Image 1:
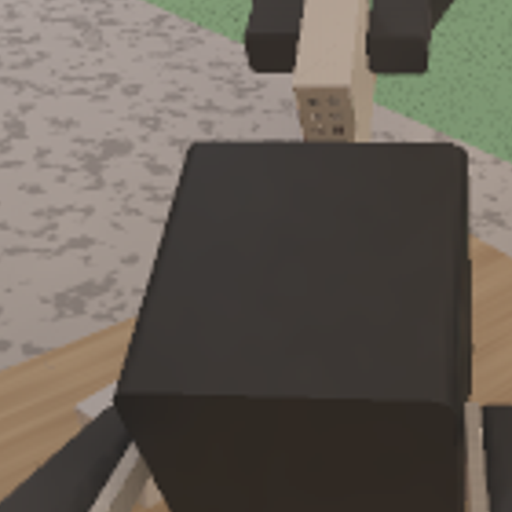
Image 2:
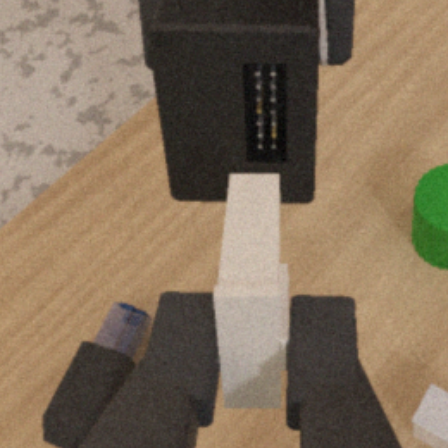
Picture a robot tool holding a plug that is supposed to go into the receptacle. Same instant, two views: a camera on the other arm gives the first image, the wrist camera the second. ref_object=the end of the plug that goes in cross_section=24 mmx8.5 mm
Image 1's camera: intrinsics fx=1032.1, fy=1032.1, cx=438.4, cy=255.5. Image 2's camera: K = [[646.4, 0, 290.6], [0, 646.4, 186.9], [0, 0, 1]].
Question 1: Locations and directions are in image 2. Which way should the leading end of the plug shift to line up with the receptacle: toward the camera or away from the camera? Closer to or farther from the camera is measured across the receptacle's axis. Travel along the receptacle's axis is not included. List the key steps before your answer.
Image 2: leading end at (256, 226), receptacle at (265, 115)
Image 1: leading end at (331, 144), receptacle at (299, 243)
Let g be the gap along the axis, d the offset away from image 2's camera, and s the offset to the right in image 2
s ≈ 0.7 mm
In image 2 it looks 20.3 mm out along the axis: 0.54 g + 0.84 d = 20.3
In image 1 it looks 15.9 mm out along the axis: 0.78 g - 0.59 d - 0.23 s = 15.9
Solving: g = 26.2 mm, d = 7.4 mm
So: toward

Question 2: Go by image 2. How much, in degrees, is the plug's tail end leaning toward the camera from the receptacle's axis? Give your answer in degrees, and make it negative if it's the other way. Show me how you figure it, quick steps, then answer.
If it were straight, the plug would be seen about 42° from end-on
It's seen about 40° from end-on
Its tail end leans 42 - 40 = 2° toward the camera, so its leading end points away from the camera
So: 2

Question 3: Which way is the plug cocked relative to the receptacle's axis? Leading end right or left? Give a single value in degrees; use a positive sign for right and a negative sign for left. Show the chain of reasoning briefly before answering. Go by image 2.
Leading end at (256, 226)
20 mm back along its center line: (252, 306)
If it were straight, that would be at (247, 309)
The difference has a component of 4.5 px right
At about 6.25 px/mm, that's 4.5 / 6.25 = 0.7 mm
Its tail end leans asin(0.7 / 20) = 2° that way, so its leading end points left
So: -2

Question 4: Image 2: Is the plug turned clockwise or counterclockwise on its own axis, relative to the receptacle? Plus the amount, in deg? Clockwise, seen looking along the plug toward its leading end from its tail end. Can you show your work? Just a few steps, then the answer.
Across its leading end, its midline runs from (233, 226) to (279, 226)
Matched to the receptacle, that would run from (233, 226) to (279, 226)
So it's rolled about 0°
So: 0 degrees
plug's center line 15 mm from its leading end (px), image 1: (338, 78)
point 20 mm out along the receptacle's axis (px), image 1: (318, 138)
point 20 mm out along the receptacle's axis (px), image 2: (259, 173)
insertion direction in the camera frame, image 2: [0.03, -0.62, 0.78]
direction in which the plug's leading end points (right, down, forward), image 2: [-0.01, -0.60, 0.80]
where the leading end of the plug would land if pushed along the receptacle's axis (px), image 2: (265, 144)
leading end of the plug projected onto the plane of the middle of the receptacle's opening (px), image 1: (307, 277)

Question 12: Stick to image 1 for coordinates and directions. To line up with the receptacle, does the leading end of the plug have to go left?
yes
